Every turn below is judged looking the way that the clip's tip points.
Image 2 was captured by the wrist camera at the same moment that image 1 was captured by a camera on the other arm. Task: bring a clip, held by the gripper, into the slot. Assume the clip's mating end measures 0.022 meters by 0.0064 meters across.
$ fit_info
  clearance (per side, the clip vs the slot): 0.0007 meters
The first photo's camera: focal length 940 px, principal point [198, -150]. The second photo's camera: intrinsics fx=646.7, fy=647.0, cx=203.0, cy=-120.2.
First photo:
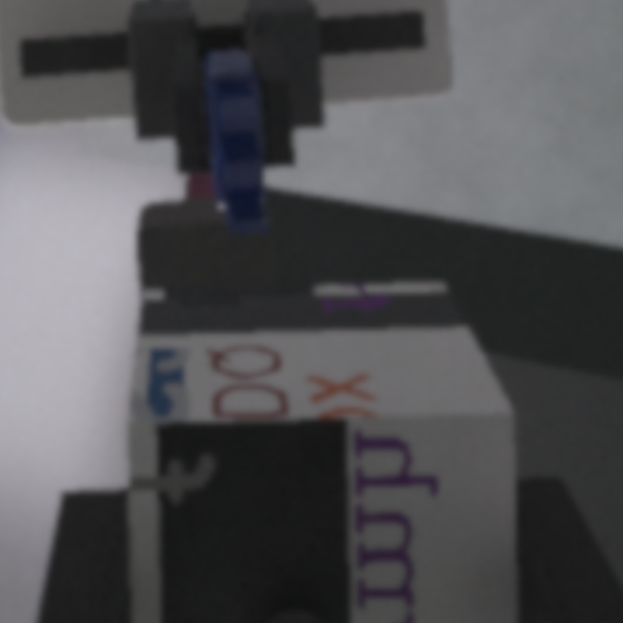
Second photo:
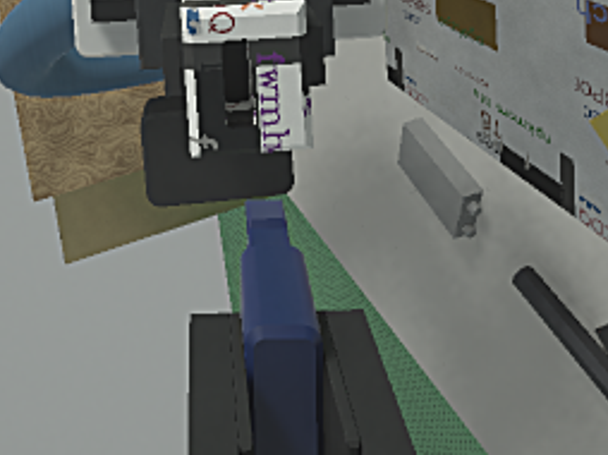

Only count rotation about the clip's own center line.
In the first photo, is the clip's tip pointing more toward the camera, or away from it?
Toward
